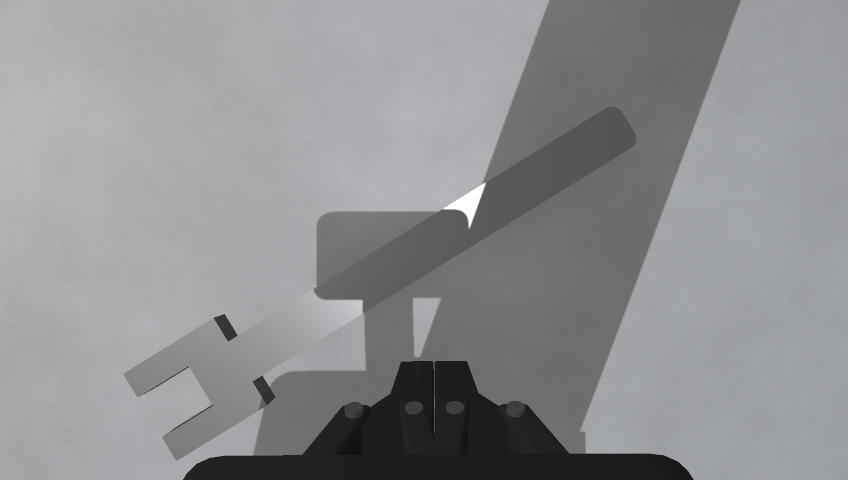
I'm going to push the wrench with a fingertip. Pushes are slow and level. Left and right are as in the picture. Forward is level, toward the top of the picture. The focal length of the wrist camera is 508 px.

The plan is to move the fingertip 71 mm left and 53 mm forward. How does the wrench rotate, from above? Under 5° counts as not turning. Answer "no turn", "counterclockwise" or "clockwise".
clockwise
